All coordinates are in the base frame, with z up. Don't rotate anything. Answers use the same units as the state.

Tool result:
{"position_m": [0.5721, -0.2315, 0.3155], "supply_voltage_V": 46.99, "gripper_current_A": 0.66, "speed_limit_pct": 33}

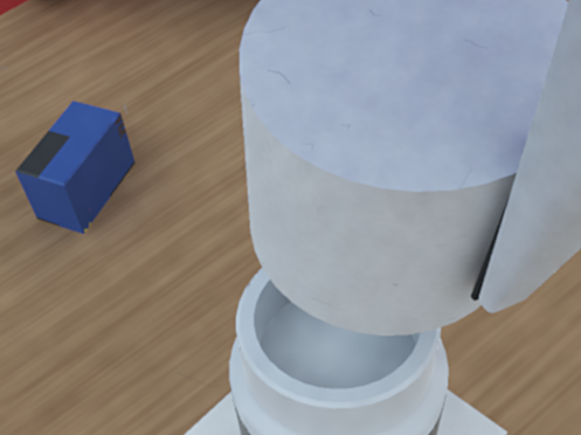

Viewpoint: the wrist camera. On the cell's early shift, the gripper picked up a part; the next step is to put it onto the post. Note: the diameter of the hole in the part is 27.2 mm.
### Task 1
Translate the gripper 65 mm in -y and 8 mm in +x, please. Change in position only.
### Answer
[0.0080, -0.0650, 0.0000]
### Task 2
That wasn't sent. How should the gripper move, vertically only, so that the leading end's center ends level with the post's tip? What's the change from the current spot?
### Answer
[0.0000, 0.0000, -0.0138]
